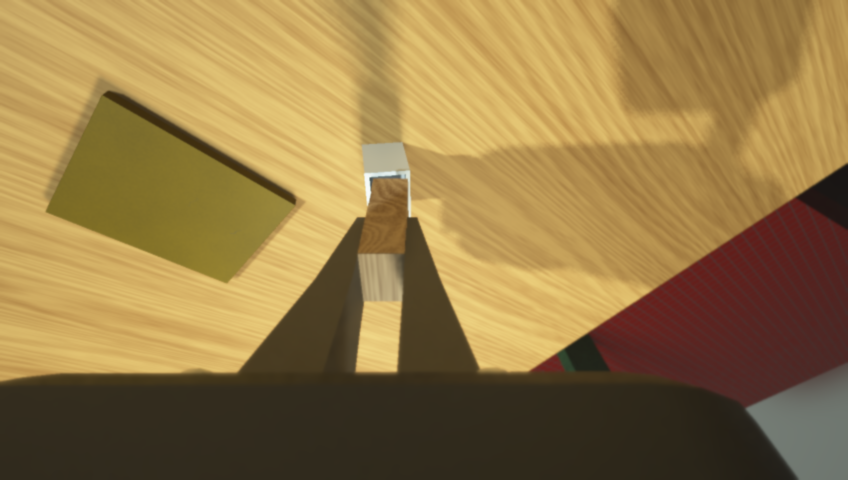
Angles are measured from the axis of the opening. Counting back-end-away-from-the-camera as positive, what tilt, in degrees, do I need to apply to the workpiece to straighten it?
5.4 degrees
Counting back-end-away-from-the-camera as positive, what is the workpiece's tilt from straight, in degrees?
-5.4 degrees
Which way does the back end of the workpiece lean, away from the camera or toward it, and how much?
Toward the camera, 5.4 degrees.
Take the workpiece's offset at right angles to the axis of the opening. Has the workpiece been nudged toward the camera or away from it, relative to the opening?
Toward it
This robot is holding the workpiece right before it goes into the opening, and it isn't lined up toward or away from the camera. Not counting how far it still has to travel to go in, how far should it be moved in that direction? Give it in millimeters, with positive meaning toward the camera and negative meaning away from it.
-5.5 mm
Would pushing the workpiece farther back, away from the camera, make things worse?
No
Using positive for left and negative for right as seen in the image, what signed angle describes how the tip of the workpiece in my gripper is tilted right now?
-8.5°
